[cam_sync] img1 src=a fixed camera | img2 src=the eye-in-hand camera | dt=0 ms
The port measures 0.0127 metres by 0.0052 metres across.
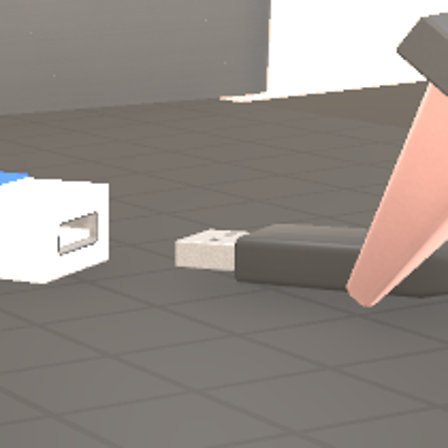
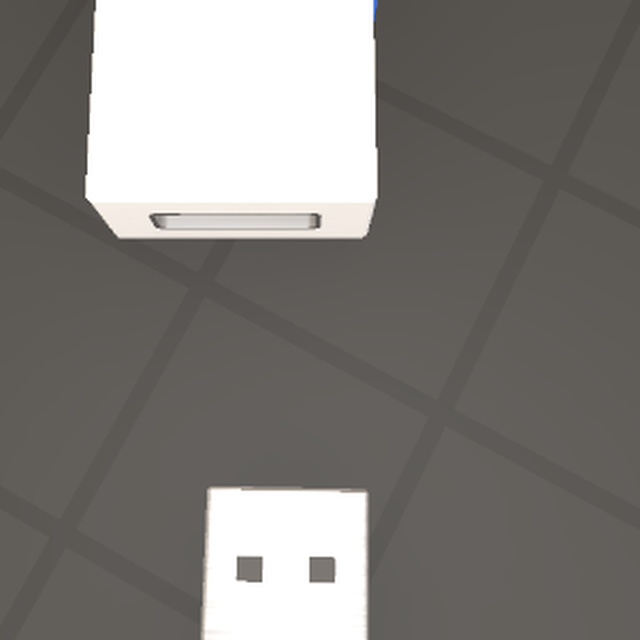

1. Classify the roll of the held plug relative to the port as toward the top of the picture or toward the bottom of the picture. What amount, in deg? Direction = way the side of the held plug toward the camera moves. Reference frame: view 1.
up, 1°
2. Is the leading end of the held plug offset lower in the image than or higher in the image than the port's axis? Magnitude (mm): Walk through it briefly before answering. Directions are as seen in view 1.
Tip at (192,247), port at (78,233)
Gap along the axis ≈ 20.4 mm
Pushed straight in, it lands at (90,237)
Its miss has a component of 3.1 px toward the bottom of the picture
Scale that way ≈ 5.62 px/mm
Offset = 3.1 / 5.62 = 0.6 mm
Answer: lower, 0.6 mm
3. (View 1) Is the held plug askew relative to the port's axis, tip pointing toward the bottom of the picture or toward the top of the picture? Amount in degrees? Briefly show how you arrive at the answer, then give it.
Tip at (192,247)
30 mm back along its center line: (357,260)
If it were straight, that would be at (359,264)
The difference has a component of 4.0 px toward the top of the picture
At about 6.23 px/mm, that's 4.0 / 6.23 = 0.6 mm
Its rear end leans asin(0.6 / 30) = 1° that way, so its tip points toward the bottom of the picture
Answer: down, 1°
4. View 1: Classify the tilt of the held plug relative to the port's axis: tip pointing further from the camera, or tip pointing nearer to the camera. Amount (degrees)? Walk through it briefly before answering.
If it were straight, the held plug would be seen about 63° from end-on
It's seen about 61° from end-on
Its rear end leans 63 - 61 = 2° nearer to the camera, so its tip points further from the camera
Answer: further, 2°
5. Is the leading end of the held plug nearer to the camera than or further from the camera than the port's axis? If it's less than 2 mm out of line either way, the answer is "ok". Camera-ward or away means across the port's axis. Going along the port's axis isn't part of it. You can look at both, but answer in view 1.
further
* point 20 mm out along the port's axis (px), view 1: (178,243)
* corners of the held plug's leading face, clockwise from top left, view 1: (174,240), (210,229), (209,254), (174,266)
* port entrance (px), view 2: (236,221)
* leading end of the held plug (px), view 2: (287,488)
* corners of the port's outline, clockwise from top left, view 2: (153,214), (316,214), (315,227), (160,227)
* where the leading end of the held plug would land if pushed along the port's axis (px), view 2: (288,225)
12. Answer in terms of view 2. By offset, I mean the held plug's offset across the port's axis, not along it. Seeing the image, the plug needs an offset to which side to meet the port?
The left
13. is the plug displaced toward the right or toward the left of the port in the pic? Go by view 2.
toward the right
